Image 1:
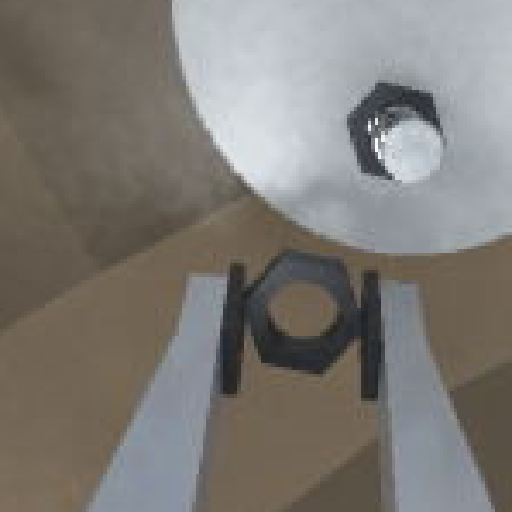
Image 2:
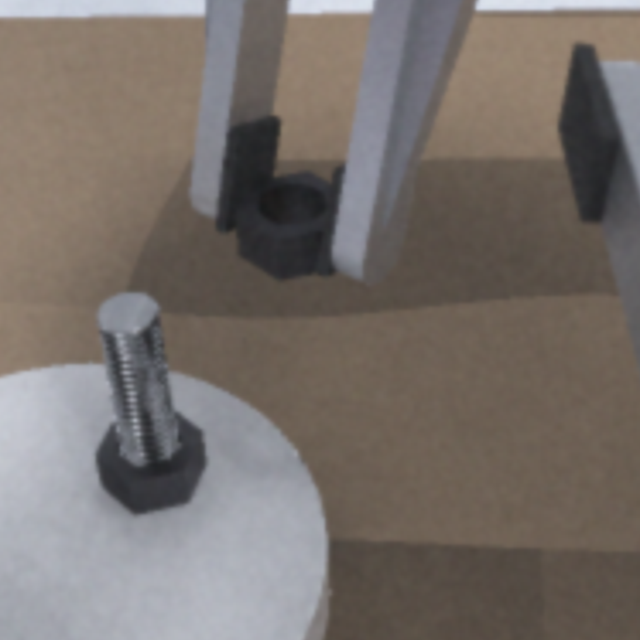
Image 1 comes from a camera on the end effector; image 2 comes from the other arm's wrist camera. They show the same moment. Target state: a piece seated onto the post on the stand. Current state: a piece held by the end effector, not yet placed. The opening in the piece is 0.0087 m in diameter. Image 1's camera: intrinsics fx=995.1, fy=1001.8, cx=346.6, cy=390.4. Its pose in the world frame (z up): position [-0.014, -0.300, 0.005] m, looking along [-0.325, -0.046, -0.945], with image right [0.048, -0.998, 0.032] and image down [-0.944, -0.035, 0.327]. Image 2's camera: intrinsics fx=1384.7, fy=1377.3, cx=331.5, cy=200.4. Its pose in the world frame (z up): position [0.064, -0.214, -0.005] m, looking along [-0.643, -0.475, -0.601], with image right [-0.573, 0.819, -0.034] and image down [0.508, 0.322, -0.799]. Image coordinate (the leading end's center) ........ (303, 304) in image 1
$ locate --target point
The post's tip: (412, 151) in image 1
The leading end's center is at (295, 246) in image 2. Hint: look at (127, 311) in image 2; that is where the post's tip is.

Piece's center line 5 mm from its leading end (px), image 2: (293, 215)
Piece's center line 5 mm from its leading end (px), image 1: (303, 314)
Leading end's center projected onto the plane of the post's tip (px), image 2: (296, 265)
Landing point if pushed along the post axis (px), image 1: (303, 297)
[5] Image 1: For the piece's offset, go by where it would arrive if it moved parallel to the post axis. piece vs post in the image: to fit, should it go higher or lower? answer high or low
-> high
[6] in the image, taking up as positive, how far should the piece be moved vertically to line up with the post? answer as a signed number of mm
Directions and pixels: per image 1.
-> +18.0 mm
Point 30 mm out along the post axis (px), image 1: (442, 183)
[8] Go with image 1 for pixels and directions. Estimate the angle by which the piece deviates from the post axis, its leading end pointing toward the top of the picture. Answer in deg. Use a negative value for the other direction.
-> 0.0
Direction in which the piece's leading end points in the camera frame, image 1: [-0.03, -0.33, 0.94]
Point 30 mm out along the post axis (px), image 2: (94, 111)
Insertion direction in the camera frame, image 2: [0.03, 0.80, 0.60]
